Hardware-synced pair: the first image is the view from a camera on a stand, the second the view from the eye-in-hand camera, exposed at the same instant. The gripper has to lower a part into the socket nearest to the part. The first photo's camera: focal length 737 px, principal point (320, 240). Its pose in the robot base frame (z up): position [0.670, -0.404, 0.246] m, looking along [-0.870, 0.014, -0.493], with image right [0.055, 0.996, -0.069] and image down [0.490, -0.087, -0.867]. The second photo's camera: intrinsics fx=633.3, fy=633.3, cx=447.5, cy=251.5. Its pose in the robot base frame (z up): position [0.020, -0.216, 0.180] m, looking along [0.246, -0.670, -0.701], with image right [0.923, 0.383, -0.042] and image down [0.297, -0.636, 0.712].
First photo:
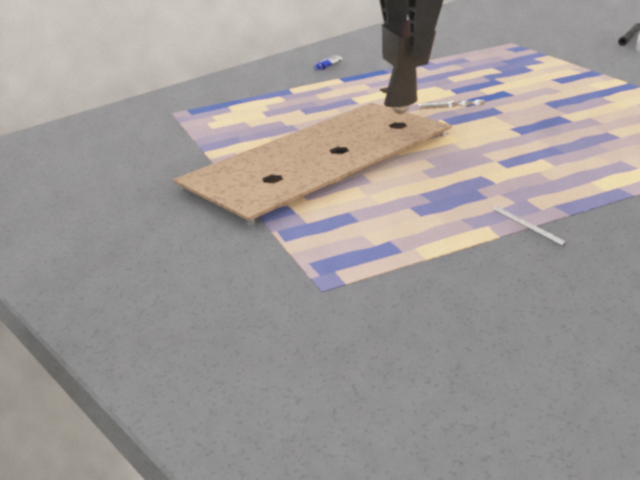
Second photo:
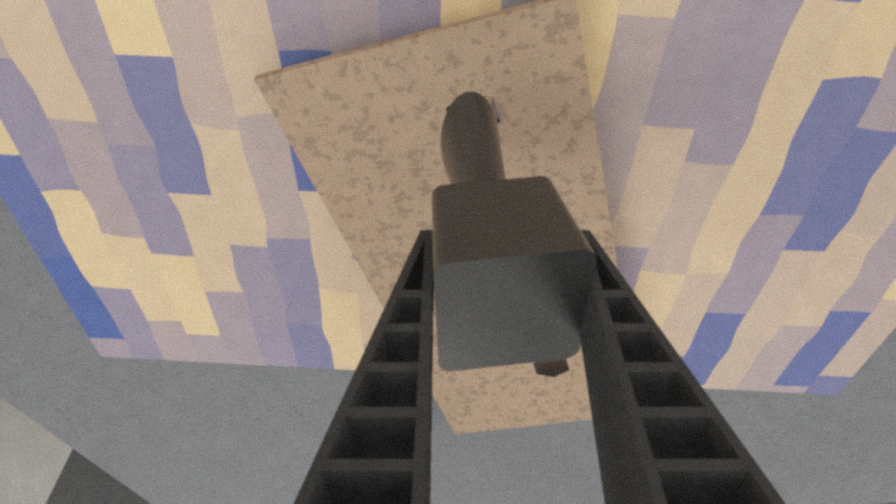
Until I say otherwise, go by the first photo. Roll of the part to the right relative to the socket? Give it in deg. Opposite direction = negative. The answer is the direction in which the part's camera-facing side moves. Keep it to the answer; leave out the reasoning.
-15
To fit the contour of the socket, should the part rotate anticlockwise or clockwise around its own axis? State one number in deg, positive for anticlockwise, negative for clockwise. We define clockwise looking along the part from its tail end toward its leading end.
+15
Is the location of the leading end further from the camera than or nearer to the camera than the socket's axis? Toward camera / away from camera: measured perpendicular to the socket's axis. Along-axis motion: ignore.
further
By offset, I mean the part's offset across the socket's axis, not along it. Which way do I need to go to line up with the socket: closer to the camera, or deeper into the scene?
Closer to the camera.
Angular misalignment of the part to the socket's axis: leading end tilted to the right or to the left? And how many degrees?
left, 6°
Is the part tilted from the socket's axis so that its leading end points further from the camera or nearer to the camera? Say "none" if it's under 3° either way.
further
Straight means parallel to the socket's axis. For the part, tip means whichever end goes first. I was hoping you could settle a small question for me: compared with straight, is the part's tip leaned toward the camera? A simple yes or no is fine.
No
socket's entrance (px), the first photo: (397, 125)
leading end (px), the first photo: (399, 112)
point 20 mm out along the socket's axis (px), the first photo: (397, 103)
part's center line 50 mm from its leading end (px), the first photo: (405, 57)
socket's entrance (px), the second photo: (473, 115)
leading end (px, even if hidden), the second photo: (465, 126)
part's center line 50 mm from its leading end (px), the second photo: (492, 237)
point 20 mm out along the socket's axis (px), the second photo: (472, 153)
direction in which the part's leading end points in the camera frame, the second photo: [-0.11, -0.68, 0.72]
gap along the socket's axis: 11.0 mm
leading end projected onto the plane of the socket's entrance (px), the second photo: (466, 105)
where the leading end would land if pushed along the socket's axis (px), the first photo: (399, 123)
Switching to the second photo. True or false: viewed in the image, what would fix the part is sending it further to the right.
True
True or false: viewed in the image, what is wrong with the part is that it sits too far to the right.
False
